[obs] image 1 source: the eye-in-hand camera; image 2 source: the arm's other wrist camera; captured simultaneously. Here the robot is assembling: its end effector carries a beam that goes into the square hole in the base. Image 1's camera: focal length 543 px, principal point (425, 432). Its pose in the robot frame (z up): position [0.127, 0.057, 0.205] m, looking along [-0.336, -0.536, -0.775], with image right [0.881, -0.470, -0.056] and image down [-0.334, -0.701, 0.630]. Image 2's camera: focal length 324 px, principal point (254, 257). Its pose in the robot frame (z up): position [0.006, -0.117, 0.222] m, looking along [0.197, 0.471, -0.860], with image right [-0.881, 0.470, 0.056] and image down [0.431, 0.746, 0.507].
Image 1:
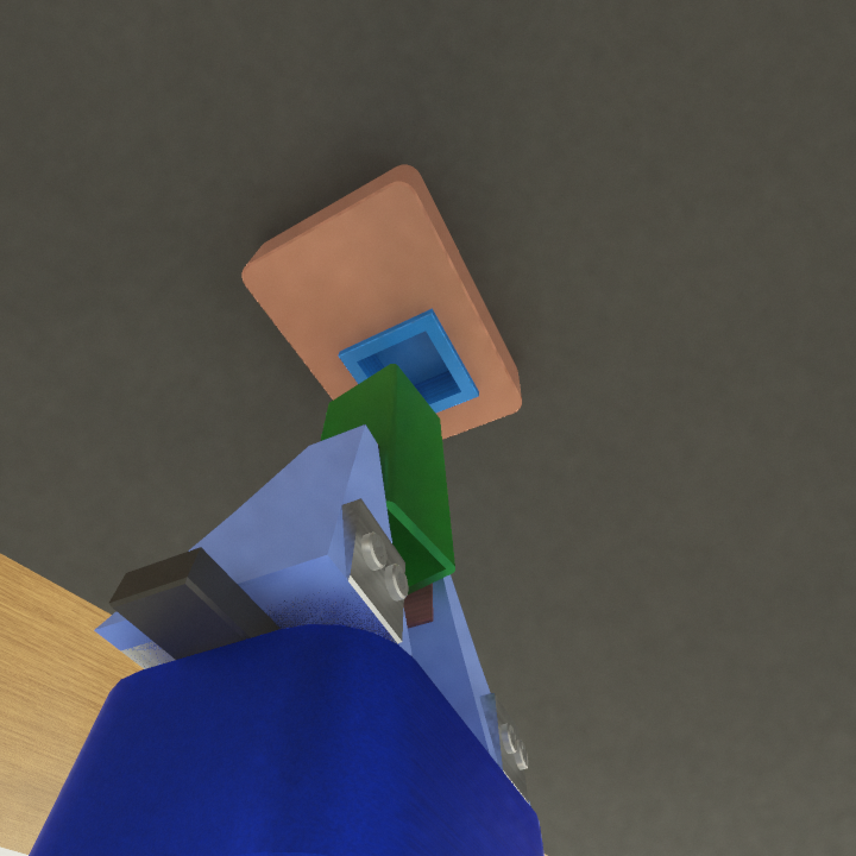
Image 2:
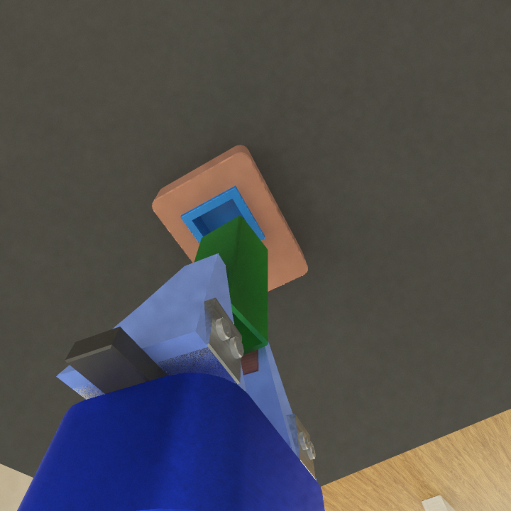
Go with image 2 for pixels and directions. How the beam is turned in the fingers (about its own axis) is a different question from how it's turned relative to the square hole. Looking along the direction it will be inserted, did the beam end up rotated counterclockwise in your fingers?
Yes
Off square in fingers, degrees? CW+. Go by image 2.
-9.9°
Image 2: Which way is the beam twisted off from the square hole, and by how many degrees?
Counterclockwise, 5.9°
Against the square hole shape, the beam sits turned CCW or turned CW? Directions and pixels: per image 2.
CCW
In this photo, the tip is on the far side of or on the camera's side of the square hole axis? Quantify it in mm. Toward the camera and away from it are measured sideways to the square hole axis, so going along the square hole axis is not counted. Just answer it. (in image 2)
0.4 mm to the camera's side
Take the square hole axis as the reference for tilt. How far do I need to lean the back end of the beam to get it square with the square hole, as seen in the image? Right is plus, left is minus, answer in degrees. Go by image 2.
4.8°
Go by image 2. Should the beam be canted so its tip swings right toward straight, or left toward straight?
Left
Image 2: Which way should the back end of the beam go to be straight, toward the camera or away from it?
Toward the camera, by 5.4°.
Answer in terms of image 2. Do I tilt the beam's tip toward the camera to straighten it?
No.
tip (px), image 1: (385, 413)
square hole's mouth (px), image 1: (409, 377)
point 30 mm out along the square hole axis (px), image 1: (403, 424)
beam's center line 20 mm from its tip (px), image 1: (383, 445)
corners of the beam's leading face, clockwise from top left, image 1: (325, 404), (394, 361), (442, 422), (376, 460)
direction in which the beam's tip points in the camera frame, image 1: [-0.03, -0.56, 0.83]
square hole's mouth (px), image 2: (223, 228)
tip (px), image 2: (234, 245)
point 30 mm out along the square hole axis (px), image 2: (222, 250)
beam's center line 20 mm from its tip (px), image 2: (231, 265)
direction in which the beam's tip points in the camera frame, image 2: [0.03, -0.58, 0.81]
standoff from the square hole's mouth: 24.1 mm
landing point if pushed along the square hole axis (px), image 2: (234, 228)
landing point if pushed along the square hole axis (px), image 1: (392, 376)
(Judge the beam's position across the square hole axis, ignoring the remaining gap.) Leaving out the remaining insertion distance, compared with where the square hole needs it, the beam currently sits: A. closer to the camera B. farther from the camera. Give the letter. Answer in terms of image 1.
B
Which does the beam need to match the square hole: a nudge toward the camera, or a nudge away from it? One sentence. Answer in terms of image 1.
It needs a nudge toward the camera.
